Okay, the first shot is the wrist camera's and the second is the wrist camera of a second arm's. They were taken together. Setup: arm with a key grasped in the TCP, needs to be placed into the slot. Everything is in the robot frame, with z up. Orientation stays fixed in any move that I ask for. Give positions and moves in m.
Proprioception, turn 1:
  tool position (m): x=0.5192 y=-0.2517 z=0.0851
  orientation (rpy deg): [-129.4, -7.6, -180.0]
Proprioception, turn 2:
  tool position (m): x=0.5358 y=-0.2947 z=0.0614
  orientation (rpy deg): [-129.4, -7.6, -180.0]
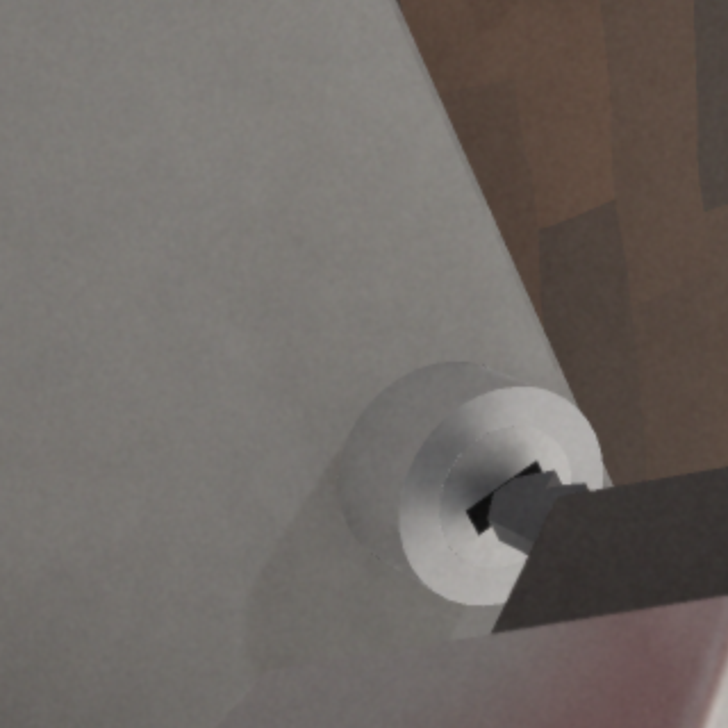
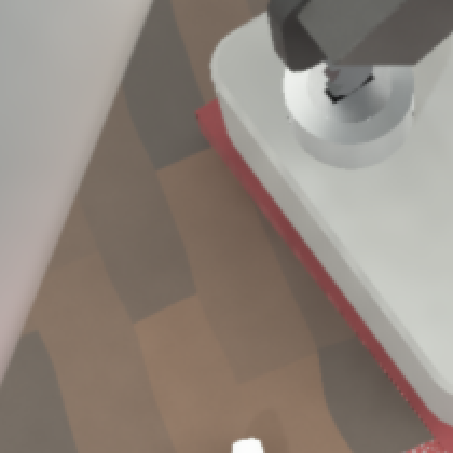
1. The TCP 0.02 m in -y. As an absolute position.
x=0.5358 y=-0.3147 z=0.0614
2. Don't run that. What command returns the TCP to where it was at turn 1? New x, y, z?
x=0.5192 y=-0.2517 z=0.0851
